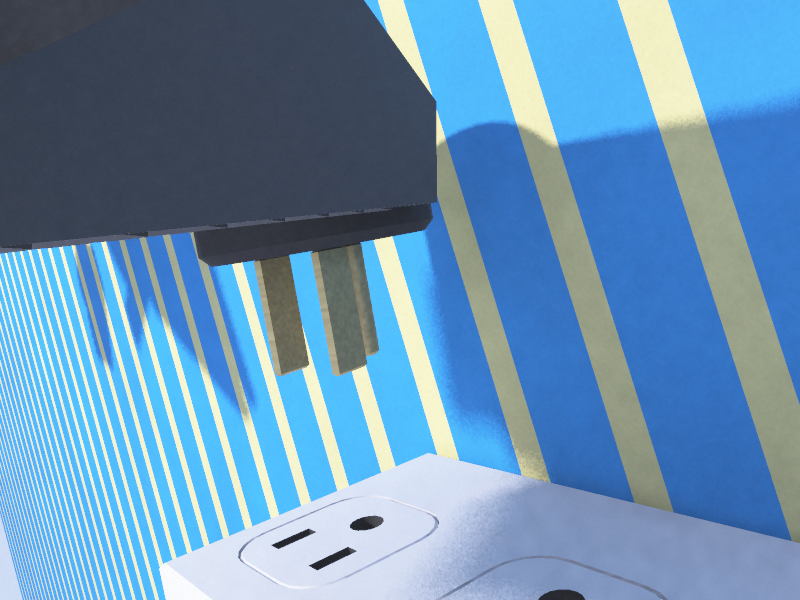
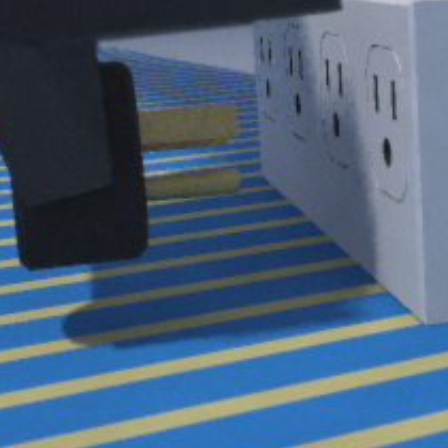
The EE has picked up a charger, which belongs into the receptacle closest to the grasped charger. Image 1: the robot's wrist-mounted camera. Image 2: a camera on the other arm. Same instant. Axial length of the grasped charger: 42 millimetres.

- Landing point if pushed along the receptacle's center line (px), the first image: (373, 534)
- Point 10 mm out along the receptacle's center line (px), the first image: (328, 479)
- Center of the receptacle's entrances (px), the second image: (385, 122)
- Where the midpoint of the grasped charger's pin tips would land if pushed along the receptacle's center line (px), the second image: (380, 138)
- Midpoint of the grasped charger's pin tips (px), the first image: (342, 363)
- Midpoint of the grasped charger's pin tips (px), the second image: (235, 150)
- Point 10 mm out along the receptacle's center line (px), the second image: (336, 126)
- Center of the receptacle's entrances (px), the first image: (338, 536)
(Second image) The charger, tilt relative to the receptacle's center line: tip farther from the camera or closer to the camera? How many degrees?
0°
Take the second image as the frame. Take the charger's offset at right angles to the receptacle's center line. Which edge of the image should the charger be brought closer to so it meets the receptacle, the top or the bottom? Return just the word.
top
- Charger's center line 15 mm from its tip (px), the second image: (157, 157)
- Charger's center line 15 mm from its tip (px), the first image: (326, 271)
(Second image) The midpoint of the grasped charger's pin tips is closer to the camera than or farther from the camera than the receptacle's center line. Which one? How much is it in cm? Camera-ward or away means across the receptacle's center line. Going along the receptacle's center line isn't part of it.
0.5 cm farther
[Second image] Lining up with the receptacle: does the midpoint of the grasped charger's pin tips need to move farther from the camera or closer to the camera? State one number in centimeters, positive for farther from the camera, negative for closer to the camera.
-0.5
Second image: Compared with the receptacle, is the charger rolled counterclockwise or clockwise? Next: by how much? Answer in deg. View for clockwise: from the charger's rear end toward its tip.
15° counterclockwise
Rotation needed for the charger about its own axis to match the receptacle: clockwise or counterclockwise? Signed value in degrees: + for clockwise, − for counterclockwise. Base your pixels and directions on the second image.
15
